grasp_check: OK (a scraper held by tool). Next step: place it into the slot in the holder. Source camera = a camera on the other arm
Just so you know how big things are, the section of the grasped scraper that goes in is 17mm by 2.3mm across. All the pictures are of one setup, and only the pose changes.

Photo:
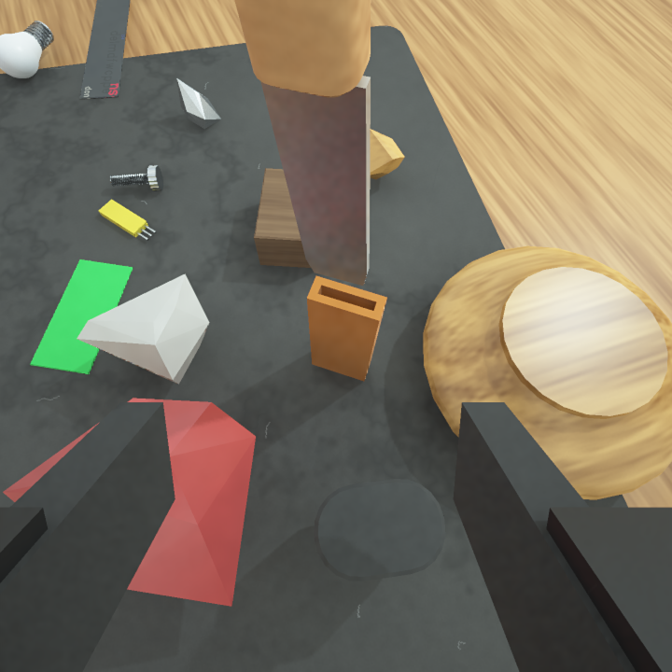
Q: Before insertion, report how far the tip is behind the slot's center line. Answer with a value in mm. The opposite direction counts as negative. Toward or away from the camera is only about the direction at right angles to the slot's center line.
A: -0.3

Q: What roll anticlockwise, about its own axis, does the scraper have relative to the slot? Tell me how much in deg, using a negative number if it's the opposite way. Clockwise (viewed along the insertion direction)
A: 0.0

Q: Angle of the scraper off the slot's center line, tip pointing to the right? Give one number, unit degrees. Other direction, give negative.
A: 4.7

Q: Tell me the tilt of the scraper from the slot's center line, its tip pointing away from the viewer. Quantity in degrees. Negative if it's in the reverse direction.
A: 4.2

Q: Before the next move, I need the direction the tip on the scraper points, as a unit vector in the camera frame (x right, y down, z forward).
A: [0.06, 0.35, 0.93]

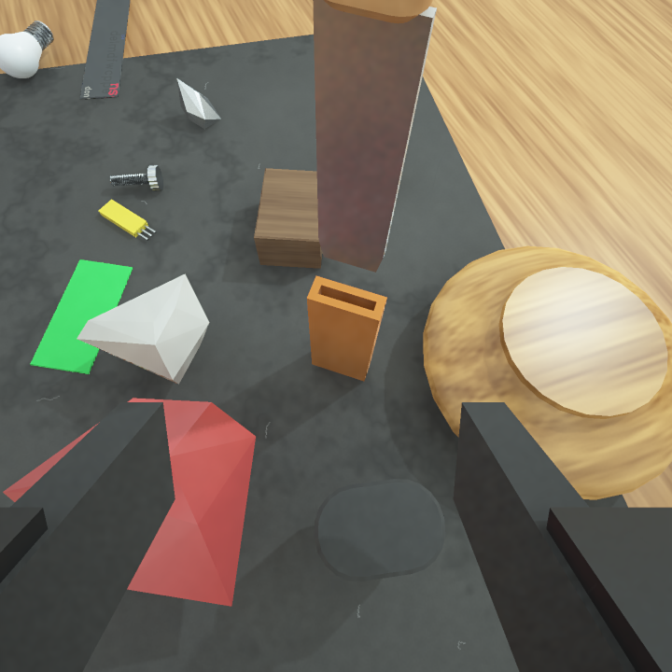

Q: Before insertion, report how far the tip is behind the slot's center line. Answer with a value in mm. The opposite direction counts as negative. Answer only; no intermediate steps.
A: 0.0

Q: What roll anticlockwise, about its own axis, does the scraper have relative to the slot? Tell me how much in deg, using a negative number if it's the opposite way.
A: 0.0

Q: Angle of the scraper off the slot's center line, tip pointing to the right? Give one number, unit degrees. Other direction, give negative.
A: 0.0

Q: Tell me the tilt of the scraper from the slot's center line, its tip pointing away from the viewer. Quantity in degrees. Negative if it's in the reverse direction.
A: 0.0

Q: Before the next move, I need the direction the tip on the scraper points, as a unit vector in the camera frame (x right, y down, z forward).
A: [-0.02, 0.42, 0.91]

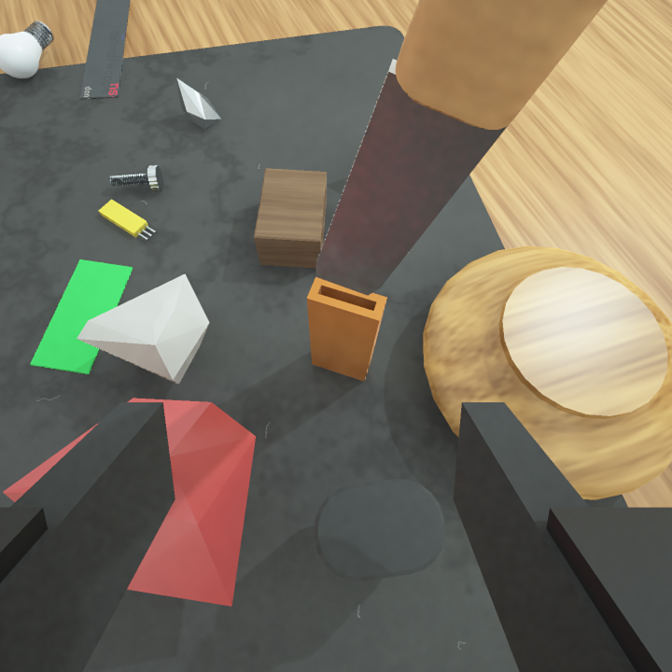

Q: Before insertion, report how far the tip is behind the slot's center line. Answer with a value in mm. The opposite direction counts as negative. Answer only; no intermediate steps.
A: -6.3

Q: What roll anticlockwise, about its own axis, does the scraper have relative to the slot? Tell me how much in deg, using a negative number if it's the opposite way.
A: 3.3

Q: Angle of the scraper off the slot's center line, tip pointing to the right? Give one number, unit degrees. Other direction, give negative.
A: -11.2

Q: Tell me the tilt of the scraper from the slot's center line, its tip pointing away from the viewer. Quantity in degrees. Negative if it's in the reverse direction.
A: 6.8

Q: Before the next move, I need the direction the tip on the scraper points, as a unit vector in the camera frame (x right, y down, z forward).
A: [-0.21, 0.28, 0.94]

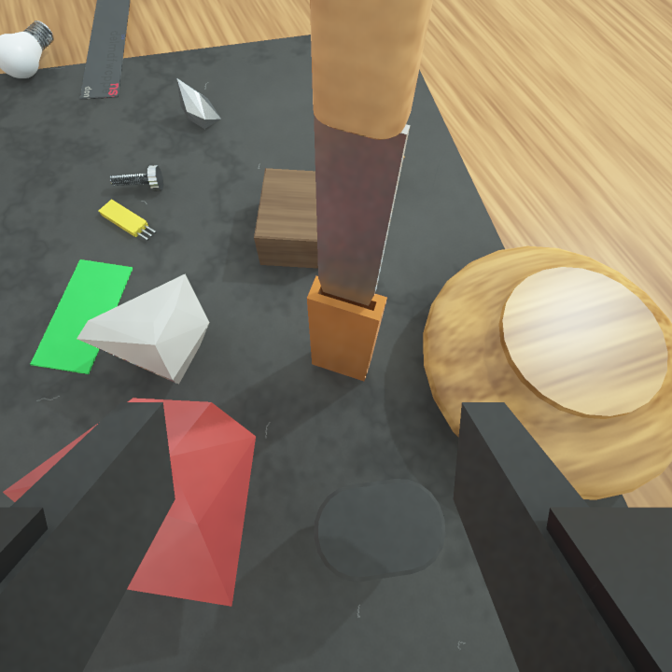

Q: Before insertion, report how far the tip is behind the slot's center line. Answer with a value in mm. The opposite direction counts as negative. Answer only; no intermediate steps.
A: 0.1

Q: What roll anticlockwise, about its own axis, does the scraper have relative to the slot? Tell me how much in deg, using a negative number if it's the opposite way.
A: 0.0

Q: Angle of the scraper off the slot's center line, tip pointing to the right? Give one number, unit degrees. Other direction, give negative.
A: 0.0

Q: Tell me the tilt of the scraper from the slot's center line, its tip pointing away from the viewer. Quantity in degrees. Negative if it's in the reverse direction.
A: 0.0

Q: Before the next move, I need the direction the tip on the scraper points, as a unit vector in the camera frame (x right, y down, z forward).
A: [-0.02, 0.42, 0.91]

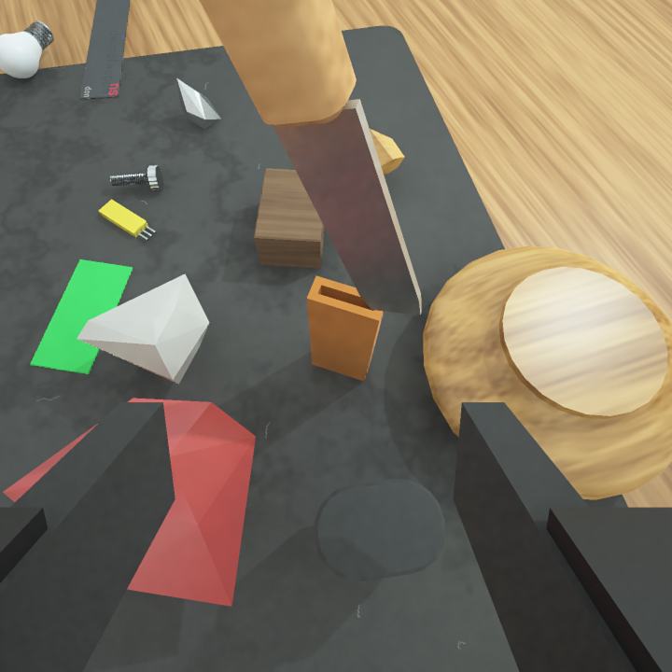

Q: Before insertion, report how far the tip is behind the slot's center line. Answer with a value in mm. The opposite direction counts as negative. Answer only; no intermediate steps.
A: -4.9

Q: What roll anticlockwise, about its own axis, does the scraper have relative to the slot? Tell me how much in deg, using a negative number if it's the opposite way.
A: 0.4

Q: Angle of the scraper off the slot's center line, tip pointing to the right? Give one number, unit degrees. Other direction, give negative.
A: 21.5

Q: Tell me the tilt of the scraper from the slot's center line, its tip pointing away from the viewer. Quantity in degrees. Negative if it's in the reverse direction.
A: -2.6

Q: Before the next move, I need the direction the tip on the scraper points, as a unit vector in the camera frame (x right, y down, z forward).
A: [0.33, 0.49, 0.80]

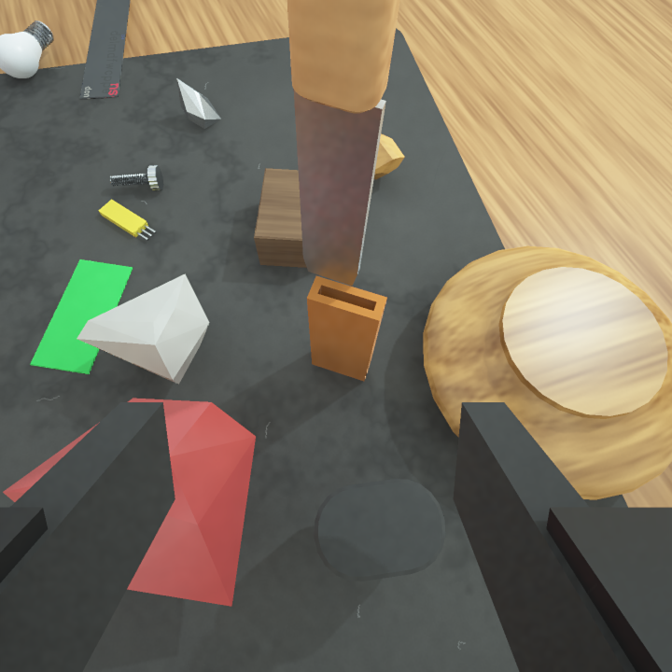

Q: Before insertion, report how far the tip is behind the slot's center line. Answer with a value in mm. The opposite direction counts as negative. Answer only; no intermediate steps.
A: 6.9

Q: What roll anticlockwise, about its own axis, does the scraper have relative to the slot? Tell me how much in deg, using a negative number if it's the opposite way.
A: -1.3

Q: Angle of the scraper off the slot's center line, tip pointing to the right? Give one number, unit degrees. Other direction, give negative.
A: -0.8

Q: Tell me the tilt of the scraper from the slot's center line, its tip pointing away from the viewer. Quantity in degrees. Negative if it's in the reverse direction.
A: 0.6

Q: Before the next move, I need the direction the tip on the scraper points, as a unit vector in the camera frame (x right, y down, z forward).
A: [-0.04, 0.41, 0.91]

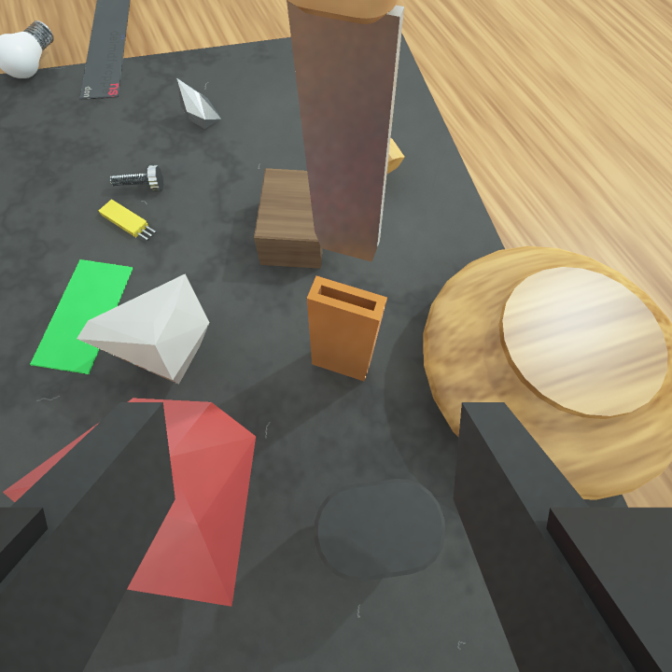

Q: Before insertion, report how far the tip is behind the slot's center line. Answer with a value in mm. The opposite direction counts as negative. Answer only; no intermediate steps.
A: 4.2

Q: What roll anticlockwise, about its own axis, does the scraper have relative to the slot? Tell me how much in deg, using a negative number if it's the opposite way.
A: 0.0

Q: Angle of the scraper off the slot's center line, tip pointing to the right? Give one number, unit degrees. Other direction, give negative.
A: 2.8

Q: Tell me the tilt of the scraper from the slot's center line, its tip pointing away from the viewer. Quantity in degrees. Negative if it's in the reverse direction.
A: 1.5

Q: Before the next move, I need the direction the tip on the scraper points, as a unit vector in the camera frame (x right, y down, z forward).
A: [0.03, 0.40, 0.92]

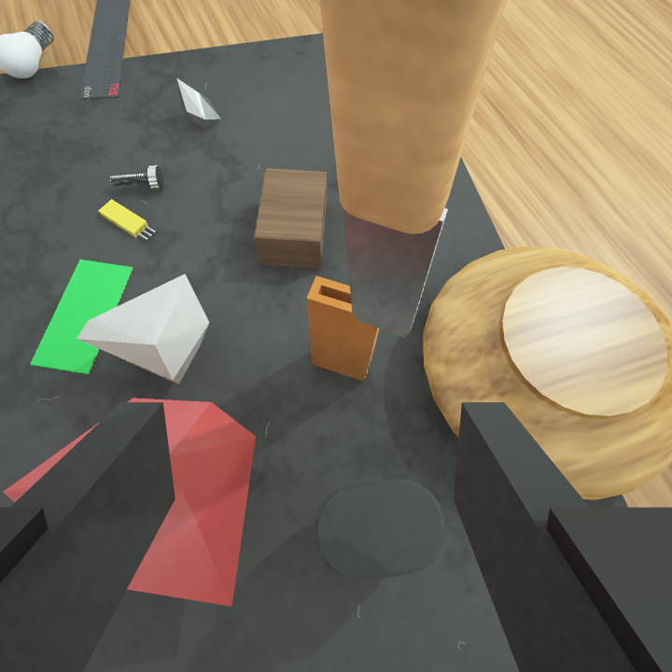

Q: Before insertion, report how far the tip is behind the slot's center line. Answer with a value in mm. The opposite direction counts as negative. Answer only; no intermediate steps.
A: -8.6

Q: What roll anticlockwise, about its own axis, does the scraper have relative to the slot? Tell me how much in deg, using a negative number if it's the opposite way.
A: -3.6

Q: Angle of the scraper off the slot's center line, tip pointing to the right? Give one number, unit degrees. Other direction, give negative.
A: 3.7

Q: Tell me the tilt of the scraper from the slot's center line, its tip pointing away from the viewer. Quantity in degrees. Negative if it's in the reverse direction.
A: 7.8

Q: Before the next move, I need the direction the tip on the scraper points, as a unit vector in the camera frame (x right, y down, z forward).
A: [0.06, 0.30, 0.95]
